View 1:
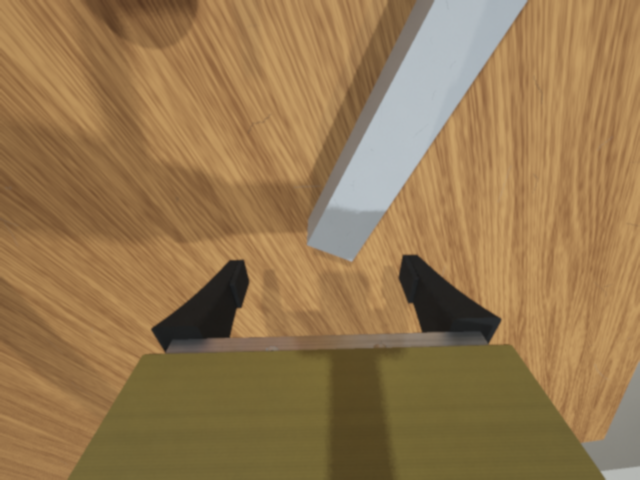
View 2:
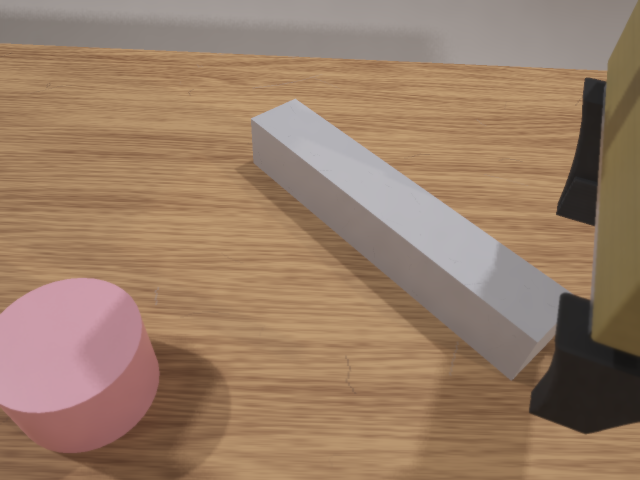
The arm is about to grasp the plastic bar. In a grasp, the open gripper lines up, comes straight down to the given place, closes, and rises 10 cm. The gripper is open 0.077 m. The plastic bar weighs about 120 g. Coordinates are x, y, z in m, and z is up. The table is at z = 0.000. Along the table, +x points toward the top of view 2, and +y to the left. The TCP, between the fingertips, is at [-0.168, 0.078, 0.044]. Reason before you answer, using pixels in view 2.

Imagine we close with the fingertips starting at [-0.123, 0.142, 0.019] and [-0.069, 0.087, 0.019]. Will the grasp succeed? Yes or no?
Open fingertips: [359, 242] and [464, 162]
Their height above the table: 0.019 m
Way in: clear.
The fingers overlap it by 0.009 m from their tips.
Width at the pads: 0.028 m
Once gripped, the pads press on it head-on.
Weight: about 120 g
Center of mass: [387, 218], 0.003 m horizontally from the middle of where it's gripped
The pads can hold that.
Answer: Yes
